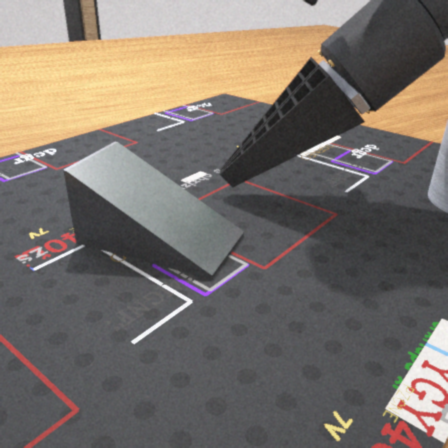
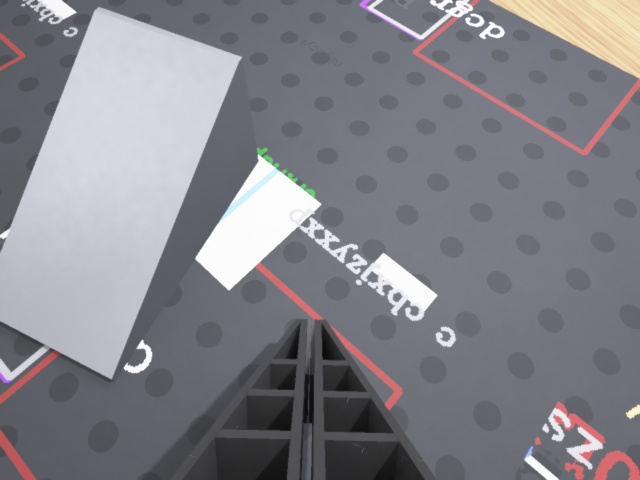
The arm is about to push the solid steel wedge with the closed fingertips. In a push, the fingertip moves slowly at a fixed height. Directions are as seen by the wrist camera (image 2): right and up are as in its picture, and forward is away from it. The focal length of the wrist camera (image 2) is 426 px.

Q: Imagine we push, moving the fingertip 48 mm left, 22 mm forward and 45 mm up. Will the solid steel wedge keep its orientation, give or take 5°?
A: Yes

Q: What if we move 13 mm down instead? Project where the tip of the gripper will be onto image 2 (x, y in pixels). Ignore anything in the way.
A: (310, 385)
